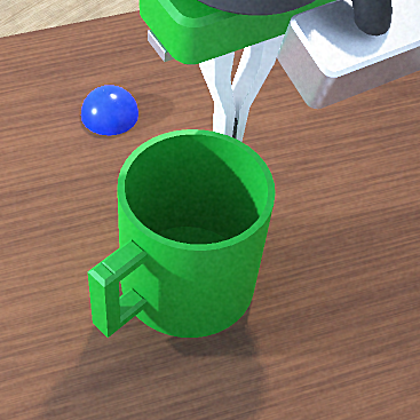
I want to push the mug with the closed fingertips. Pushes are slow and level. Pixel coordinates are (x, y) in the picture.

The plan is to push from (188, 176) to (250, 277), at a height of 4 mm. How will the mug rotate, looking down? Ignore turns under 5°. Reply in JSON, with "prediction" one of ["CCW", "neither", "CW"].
{"prediction": "CW"}
